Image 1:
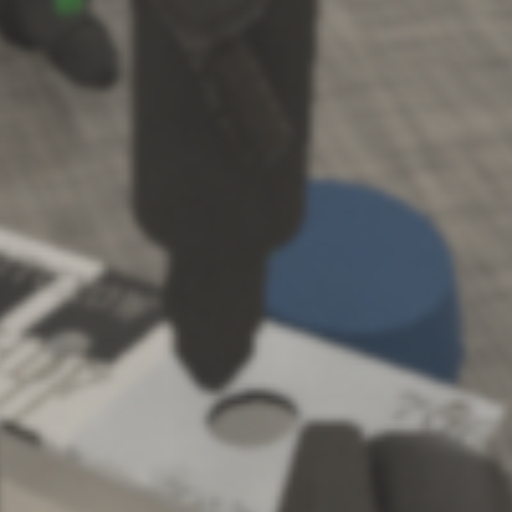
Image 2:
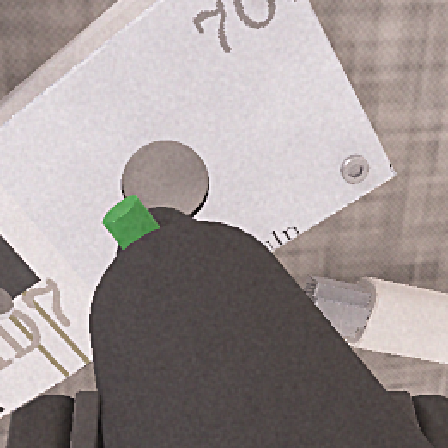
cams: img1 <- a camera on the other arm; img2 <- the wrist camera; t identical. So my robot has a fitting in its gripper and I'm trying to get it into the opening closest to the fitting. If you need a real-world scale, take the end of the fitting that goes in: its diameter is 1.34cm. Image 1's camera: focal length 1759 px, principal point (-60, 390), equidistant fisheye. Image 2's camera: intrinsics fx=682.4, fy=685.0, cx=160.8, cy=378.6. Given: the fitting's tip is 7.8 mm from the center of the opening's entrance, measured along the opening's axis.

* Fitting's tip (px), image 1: (212, 381)
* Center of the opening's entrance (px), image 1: (252, 418)
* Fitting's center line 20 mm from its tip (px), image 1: (216, 284)
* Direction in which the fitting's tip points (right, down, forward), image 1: [0.07, 0.73, 0.68]
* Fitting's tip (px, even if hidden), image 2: (153, 233)
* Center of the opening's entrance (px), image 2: (165, 185)
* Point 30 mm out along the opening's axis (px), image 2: (167, 261)
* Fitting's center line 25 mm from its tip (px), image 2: (179, 292)
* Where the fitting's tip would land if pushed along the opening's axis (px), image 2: (154, 215)
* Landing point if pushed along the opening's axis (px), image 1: (216, 419)
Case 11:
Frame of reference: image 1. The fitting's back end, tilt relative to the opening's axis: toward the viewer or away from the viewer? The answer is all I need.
Toward
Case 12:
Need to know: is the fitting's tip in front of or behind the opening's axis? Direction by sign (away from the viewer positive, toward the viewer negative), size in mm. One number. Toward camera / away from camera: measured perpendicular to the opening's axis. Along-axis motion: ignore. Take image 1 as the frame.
1
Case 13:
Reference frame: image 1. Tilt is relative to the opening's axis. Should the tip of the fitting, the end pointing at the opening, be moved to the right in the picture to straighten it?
Yes
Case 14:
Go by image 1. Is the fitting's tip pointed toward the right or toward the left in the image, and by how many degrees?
Toward the left, 7°
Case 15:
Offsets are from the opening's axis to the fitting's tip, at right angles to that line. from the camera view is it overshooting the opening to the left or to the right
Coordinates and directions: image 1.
to the left
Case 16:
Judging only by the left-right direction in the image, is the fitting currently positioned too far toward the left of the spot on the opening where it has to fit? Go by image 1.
Yes
